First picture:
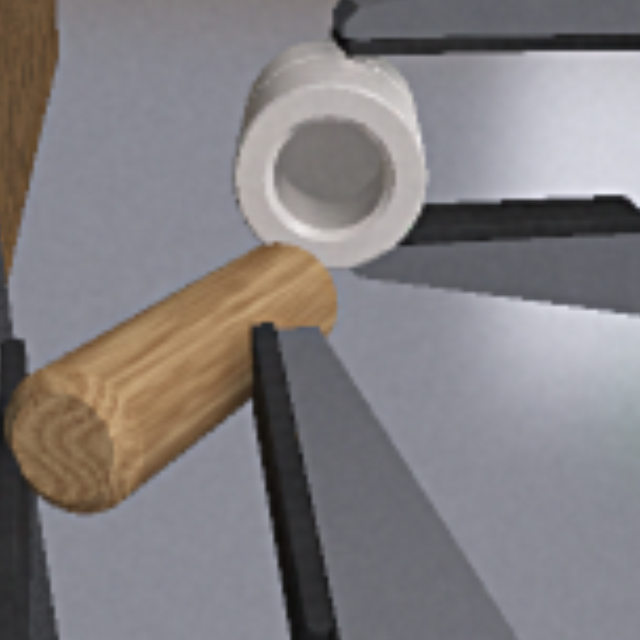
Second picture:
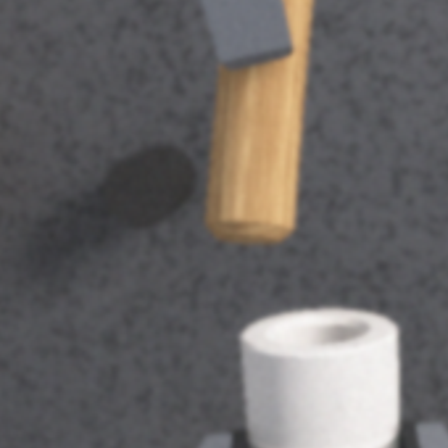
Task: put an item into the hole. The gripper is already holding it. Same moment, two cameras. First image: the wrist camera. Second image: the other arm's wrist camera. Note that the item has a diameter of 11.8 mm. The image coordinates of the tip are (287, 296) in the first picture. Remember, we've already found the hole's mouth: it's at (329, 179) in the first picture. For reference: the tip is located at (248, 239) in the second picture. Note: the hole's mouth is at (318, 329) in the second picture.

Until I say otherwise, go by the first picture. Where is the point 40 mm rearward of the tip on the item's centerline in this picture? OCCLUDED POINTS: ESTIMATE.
(110, 415)
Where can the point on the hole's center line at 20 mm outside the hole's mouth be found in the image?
(329, 241)
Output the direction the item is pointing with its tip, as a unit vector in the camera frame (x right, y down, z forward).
[0.36, -0.29, 0.89]
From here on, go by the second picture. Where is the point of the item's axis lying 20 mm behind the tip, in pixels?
(260, 95)
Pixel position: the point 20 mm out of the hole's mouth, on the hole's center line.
(311, 179)
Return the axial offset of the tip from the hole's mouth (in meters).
0.0119 m
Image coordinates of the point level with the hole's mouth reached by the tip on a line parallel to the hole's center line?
(254, 324)
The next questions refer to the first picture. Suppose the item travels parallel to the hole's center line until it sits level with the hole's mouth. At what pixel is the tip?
(290, 256)
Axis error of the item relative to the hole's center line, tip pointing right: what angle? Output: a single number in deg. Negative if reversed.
19
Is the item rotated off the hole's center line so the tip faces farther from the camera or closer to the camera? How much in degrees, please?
Farther, 6 degrees
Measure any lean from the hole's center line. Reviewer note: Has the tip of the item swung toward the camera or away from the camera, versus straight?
The tip has swung 6° away from the camera.
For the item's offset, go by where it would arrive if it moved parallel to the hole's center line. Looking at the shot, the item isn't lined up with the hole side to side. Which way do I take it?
Right
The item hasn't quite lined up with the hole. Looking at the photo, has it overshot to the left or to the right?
It has overshot to the left.
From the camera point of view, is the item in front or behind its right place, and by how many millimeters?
Behind, 8.9 mm
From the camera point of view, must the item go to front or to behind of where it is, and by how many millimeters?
To front, 8.9 mm
